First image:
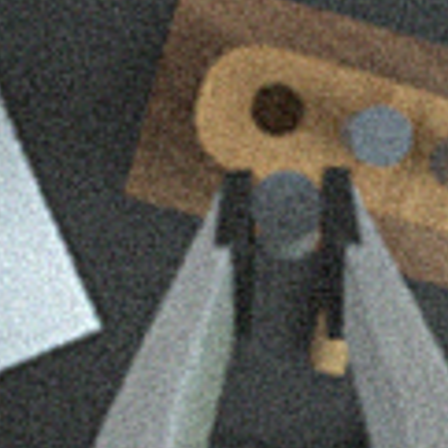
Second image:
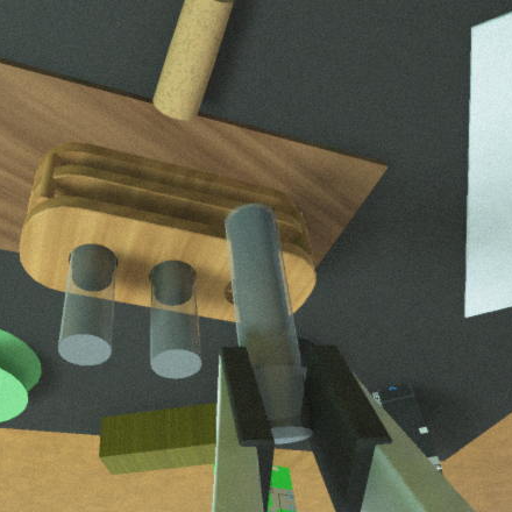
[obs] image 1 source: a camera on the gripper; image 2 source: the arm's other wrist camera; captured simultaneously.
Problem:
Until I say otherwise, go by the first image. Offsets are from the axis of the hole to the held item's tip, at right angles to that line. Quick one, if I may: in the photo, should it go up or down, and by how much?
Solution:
Up, 35 mm
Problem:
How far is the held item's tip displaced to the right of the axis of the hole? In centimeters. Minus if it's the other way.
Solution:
0.4
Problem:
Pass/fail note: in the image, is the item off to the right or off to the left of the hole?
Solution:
Off to the right
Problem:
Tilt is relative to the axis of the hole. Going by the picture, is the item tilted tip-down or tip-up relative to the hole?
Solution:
tip-down
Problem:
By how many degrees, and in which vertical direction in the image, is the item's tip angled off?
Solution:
12° down
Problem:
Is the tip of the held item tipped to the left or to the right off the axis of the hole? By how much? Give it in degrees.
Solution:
Right, 1 deg
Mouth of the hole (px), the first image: [277, 109]
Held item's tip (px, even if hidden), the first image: [290, 233]
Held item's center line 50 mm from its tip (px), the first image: [288, 213]
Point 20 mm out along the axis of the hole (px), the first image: [276, 107]
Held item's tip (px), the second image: [250, 217]
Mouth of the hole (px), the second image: [246, 291]
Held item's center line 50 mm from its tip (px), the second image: [272, 375]
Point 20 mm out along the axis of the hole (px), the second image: [254, 336]
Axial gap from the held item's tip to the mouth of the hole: 0.3 cm
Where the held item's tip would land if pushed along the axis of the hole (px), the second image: [248, 211]
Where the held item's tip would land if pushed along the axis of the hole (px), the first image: [290, 232]
